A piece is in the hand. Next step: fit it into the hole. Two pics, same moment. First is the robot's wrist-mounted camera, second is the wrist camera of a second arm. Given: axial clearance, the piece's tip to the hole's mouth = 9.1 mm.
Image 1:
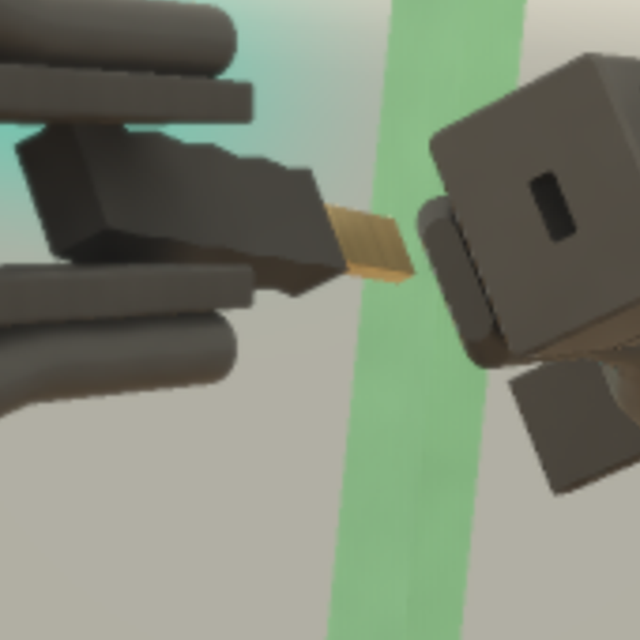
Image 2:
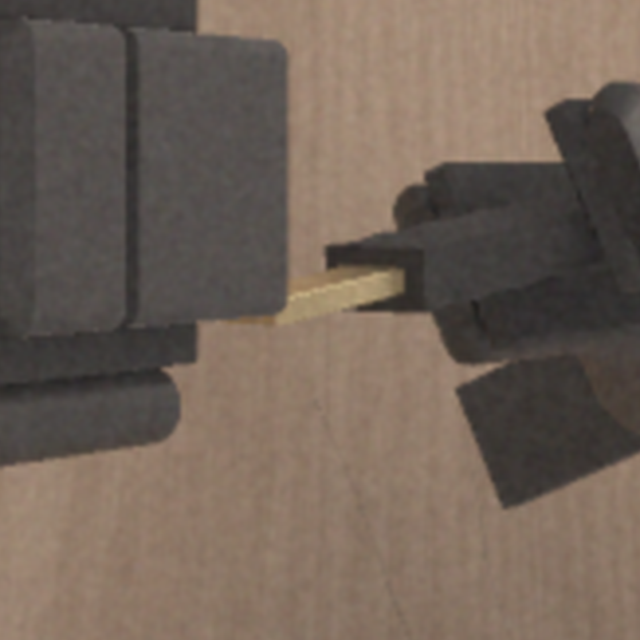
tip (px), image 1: x=396, y=251
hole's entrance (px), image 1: x=552, y=206
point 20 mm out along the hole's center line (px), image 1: x=408, y=207
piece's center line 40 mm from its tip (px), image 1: x=69, y=187
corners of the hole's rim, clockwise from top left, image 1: x=526, y=181, x=552, y=168, x=578, y=232, x=552, y=245
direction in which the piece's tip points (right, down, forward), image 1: [0.43, 0.08, 0.90]
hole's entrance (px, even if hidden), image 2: x=155, y=177
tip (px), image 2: x=247, y=311
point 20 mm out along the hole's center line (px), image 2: x=339, y=177
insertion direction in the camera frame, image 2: [-0.51, 0.00, -0.86]
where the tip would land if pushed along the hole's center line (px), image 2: x=158, y=318
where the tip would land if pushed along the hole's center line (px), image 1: x=461, y=248
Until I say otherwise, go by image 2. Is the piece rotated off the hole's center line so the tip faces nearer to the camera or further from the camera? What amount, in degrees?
further, 4 deg
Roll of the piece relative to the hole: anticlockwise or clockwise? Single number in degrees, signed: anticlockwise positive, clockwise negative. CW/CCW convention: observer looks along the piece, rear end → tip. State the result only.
1
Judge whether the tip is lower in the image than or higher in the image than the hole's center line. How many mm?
lower, 7.4 mm
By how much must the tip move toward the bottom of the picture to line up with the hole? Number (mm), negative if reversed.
-7.4
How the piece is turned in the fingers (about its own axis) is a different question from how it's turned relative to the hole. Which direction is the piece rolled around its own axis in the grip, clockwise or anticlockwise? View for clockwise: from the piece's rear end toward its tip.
anticlockwise
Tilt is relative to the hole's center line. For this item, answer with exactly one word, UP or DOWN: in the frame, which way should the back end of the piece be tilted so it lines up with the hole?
DOWN
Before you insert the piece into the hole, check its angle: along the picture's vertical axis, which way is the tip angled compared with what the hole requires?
Down
